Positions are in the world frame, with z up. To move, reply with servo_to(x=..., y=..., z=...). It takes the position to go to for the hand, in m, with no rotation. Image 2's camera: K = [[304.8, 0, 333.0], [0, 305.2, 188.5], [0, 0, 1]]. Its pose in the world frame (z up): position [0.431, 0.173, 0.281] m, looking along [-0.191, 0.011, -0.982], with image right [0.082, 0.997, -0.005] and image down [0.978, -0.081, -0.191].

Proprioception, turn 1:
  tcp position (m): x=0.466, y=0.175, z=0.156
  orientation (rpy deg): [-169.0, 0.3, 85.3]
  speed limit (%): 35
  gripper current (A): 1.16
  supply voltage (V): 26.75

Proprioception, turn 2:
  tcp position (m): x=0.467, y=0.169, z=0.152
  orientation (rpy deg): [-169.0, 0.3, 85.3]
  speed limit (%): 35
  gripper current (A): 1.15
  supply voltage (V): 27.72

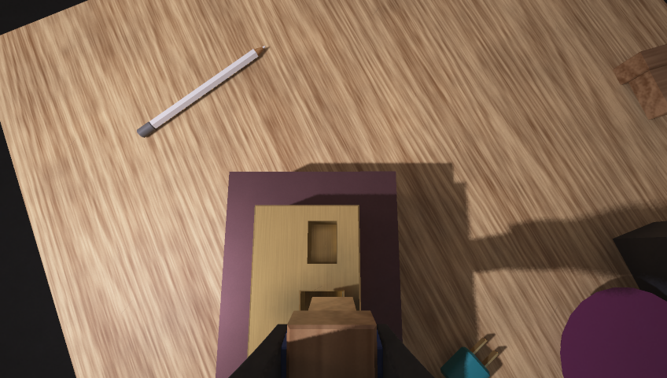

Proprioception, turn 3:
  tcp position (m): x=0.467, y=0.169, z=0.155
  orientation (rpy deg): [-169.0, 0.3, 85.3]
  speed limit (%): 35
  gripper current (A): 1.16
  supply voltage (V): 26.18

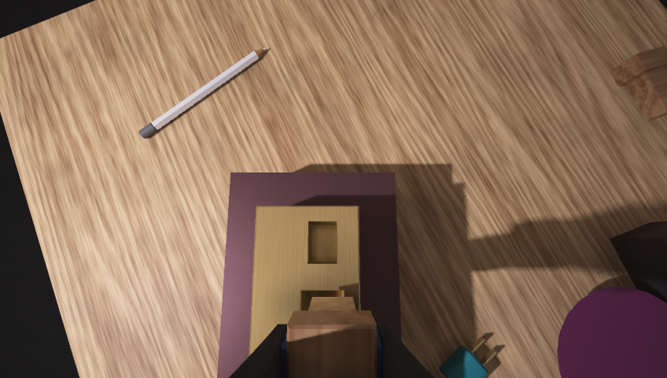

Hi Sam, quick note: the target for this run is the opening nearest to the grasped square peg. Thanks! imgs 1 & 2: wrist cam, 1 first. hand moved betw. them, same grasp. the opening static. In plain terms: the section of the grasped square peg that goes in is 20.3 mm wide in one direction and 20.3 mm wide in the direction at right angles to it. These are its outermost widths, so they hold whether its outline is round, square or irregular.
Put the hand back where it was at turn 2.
servo_to(x=0.467, y=0.169, z=0.152)
